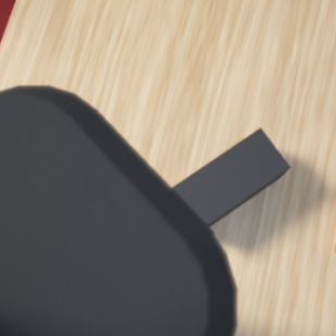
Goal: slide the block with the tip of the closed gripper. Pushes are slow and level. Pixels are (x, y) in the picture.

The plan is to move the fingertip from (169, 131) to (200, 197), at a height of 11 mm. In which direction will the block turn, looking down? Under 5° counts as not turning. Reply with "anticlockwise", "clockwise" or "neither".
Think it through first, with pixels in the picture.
In the picture, it goes mostly down.
The center of mass is at (228, 183).
The push's line passes left of the center of mass.
Pushing down, left of the center of mass, turns it counterclockwise.
Answer: anticlockwise
